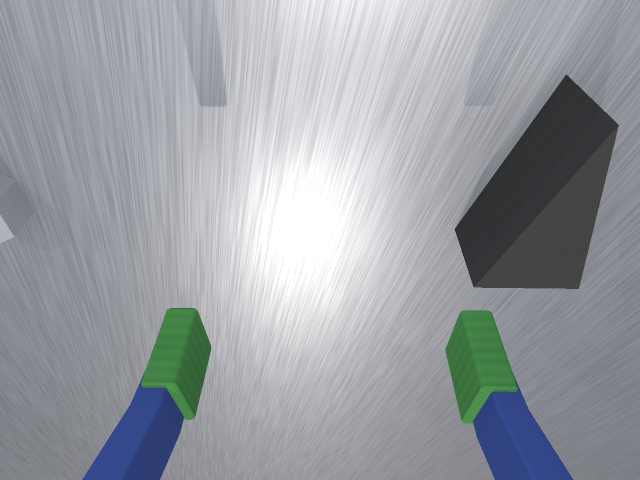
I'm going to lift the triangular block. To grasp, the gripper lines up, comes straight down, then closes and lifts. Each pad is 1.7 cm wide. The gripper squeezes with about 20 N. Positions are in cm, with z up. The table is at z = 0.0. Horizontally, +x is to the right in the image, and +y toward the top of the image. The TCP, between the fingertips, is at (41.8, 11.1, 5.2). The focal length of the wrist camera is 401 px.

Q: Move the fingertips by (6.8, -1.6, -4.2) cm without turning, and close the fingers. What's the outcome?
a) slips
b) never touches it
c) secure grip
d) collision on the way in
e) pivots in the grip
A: c
